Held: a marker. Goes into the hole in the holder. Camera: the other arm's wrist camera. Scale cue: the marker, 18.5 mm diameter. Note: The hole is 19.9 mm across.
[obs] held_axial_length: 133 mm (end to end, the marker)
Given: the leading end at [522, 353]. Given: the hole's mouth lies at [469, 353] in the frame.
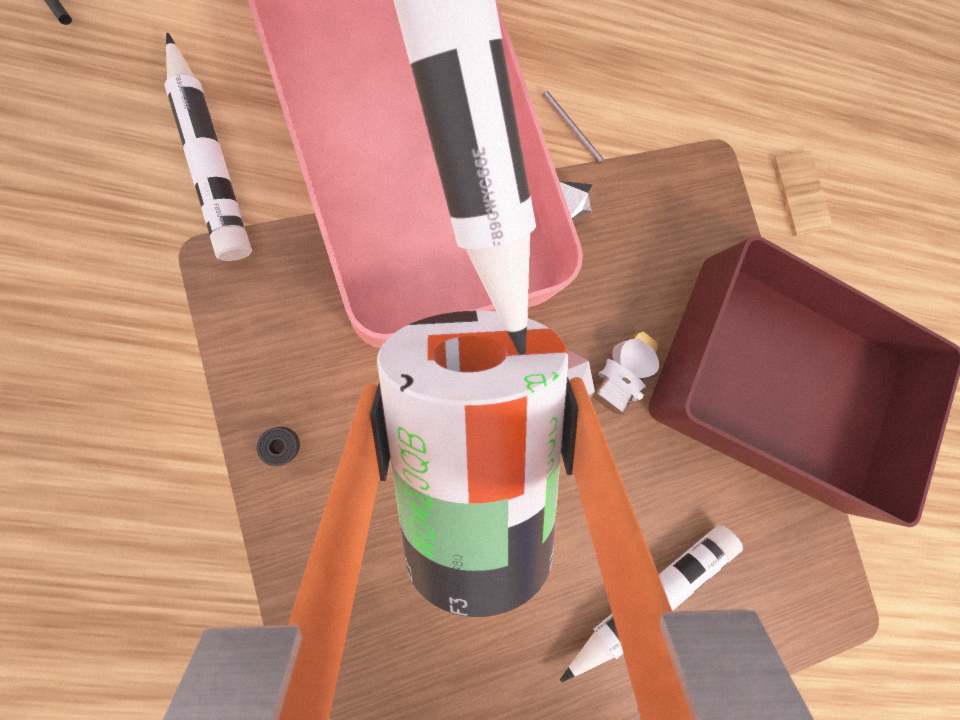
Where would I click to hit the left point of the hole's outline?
[432, 353]
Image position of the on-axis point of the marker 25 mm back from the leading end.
[502, 262]
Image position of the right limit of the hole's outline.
[507, 352]
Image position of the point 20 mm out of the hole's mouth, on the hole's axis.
[467, 282]
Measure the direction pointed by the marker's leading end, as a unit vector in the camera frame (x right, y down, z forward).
[0.23, 0.85, 0.46]
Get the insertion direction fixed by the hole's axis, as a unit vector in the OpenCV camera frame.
[0.02, 0.87, 0.49]
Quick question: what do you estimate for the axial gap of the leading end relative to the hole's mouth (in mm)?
1.2
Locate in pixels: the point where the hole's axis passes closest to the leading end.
[469, 349]
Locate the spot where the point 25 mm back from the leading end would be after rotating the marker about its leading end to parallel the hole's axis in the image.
[524, 260]
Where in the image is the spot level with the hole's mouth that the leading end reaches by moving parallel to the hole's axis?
[522, 357]
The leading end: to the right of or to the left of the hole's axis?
right
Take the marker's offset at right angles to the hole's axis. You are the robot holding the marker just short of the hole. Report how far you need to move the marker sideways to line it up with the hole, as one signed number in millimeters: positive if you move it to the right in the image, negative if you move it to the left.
-13.8 mm
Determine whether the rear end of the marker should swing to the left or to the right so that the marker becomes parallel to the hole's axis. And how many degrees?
12 degrees right
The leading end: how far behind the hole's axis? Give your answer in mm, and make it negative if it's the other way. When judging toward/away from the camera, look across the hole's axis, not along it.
-2.5
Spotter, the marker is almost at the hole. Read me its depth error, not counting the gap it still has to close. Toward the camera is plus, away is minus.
+2.5 mm
